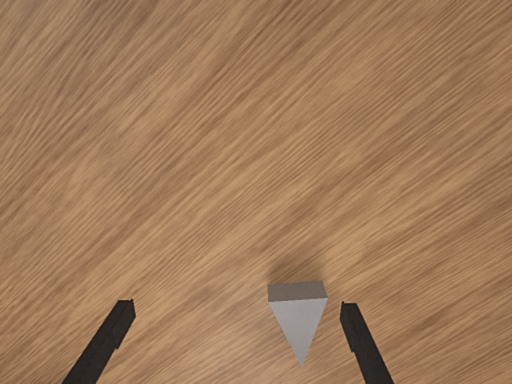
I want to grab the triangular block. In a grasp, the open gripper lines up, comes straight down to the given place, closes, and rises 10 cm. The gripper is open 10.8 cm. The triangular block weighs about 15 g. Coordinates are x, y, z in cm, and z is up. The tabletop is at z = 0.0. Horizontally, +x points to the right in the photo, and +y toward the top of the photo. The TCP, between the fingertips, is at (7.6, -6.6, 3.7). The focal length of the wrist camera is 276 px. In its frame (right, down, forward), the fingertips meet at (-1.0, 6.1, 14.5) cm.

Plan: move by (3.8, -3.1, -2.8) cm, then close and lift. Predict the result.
It's held firmly, and lifts cleanly.

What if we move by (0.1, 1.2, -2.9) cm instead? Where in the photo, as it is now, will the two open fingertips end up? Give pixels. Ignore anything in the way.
(153, 257) and (330, 259)
